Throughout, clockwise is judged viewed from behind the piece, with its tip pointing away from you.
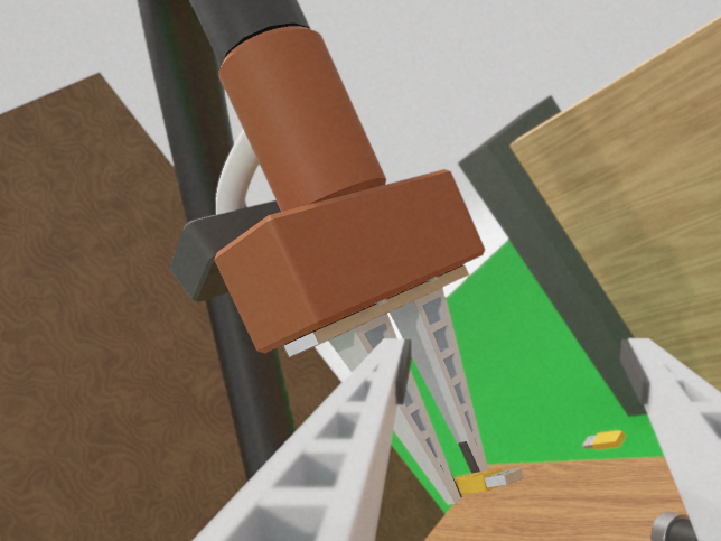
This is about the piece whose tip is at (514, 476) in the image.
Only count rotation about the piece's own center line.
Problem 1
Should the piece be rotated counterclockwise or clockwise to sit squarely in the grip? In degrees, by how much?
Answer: 15 degrees clockwise
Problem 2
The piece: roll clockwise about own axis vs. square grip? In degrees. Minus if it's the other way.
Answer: -15
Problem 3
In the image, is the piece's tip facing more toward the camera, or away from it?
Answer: toward
